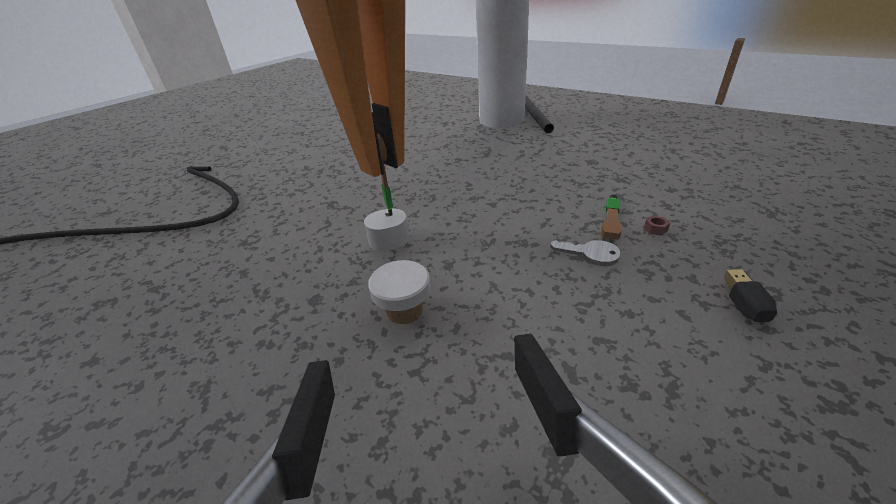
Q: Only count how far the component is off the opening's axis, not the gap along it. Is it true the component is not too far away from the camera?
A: Yes
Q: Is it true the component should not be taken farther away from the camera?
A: No
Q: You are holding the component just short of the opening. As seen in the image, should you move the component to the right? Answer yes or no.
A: No
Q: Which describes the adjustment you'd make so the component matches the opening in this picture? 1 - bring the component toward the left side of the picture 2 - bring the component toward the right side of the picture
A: 1
